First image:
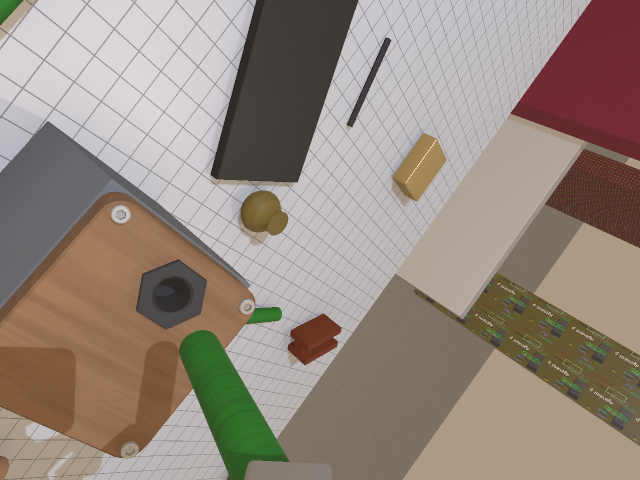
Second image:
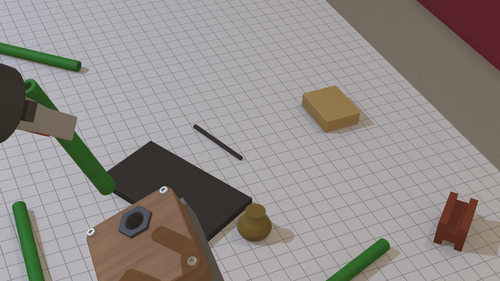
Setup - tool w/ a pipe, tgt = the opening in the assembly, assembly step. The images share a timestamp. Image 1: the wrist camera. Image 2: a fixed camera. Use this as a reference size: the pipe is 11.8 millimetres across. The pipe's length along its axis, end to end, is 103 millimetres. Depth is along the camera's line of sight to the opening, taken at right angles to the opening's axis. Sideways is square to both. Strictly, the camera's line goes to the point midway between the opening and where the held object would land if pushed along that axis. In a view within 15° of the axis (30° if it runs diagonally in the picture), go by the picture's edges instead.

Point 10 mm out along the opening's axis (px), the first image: [178, 305]
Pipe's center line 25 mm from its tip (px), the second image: [90, 165]

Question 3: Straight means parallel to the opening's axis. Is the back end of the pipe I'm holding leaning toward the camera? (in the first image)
No.
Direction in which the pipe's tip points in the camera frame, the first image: [-0.45, -0.29, 0.85]
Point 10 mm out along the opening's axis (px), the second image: [127, 212]

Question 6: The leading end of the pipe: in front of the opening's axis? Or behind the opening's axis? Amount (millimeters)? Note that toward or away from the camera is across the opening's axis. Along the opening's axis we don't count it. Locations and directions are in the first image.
Behind, 2 mm

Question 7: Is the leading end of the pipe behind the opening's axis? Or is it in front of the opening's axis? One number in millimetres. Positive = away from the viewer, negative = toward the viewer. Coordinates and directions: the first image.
2
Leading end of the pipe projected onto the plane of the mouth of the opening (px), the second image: [136, 220]
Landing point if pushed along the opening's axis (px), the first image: [173, 301]
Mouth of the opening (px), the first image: [173, 295]
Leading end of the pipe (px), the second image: [107, 187]
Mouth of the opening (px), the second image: [134, 220]
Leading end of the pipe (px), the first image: [199, 348]
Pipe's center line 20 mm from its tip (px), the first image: [217, 385]
